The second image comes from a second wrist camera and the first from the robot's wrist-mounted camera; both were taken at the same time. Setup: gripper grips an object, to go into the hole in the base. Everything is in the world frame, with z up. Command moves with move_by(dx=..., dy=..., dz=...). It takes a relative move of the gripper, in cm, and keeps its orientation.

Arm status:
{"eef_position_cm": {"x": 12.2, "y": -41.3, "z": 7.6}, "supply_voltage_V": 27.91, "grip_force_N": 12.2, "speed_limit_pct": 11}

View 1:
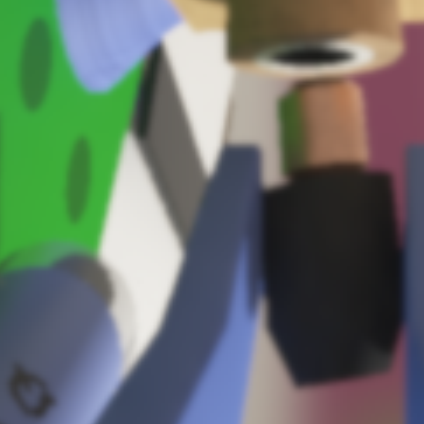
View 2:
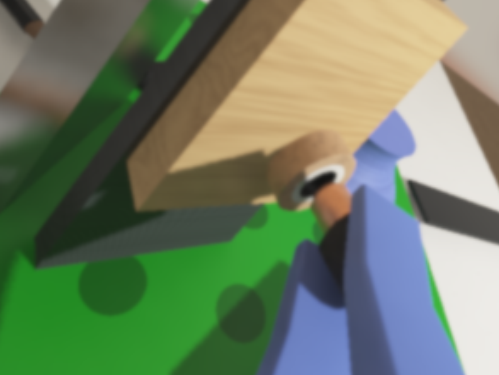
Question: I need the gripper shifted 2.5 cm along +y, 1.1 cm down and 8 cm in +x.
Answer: move_by(dx=8.0, dy=2.5, dz=-1.1)
